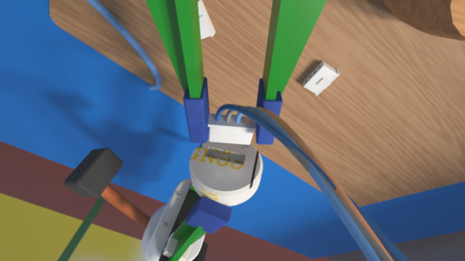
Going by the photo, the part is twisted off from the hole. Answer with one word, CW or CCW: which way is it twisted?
CCW

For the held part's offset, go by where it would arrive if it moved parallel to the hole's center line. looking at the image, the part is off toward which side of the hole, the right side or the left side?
the right side

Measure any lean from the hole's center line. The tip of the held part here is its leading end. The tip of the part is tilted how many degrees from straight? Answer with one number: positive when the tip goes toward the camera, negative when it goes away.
-5°

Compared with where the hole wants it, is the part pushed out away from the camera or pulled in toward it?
Pushed out

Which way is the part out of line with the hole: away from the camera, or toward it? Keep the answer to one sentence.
It is out of line away from the camera.

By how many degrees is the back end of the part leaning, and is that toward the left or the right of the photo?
4°, toward the right.

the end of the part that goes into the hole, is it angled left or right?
left

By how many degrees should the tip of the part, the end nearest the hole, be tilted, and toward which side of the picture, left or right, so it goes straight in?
4° to the right
